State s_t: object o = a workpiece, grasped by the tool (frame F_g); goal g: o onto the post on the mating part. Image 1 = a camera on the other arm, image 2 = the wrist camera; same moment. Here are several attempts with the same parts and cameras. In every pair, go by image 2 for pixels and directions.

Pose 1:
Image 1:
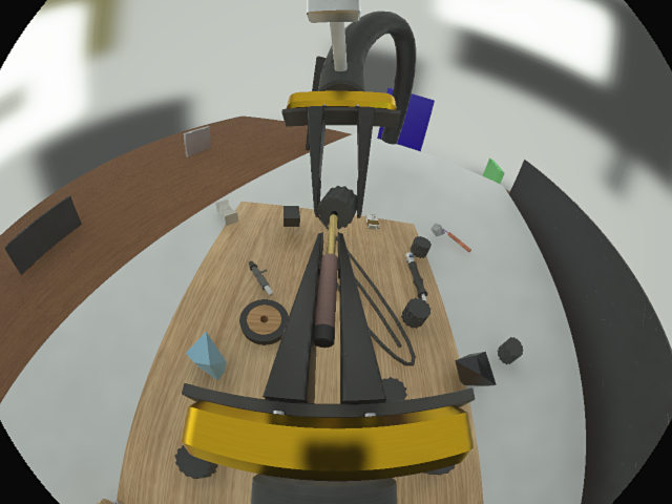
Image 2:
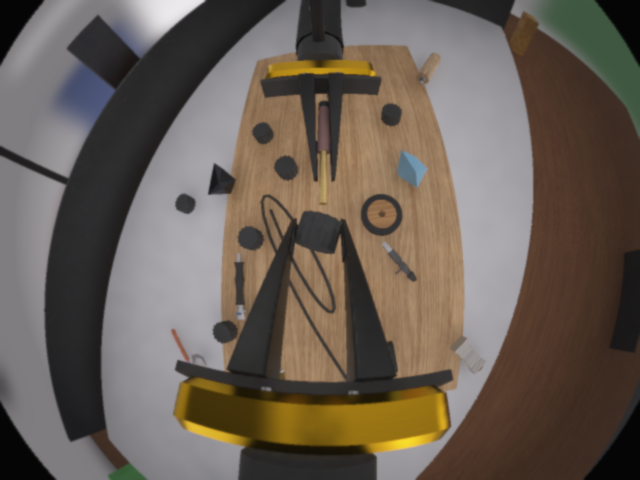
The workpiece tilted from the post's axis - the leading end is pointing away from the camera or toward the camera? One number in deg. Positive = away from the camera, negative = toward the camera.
-0.1
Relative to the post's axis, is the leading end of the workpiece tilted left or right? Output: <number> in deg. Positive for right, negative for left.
15.5

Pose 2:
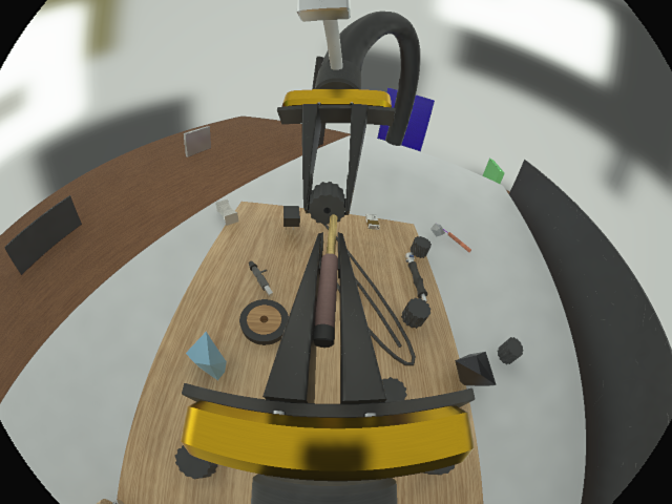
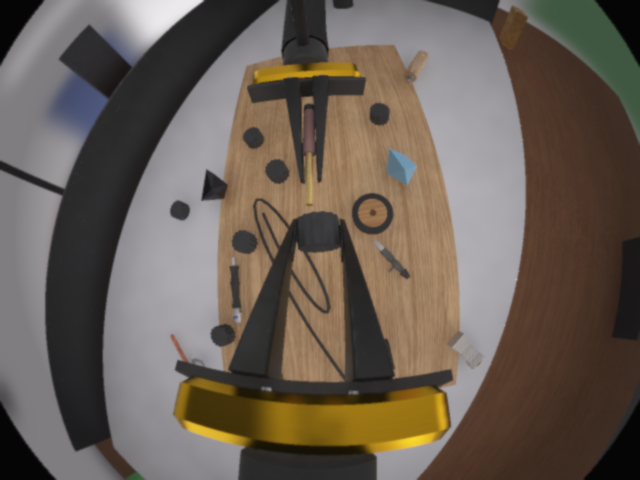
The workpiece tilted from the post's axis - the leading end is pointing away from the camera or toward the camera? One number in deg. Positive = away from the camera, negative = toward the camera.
2.3
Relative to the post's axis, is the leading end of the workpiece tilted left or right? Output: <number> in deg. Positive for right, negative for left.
-2.9
